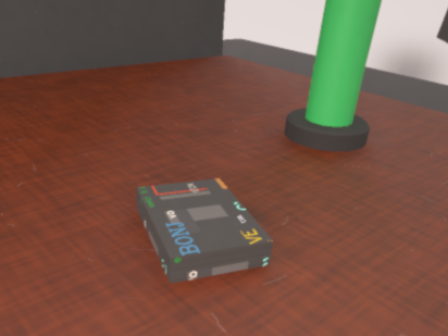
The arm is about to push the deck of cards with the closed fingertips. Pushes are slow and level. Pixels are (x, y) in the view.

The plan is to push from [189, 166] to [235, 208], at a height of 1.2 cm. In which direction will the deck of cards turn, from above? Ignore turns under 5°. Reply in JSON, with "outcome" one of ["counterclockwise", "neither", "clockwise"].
{"outcome": "clockwise"}
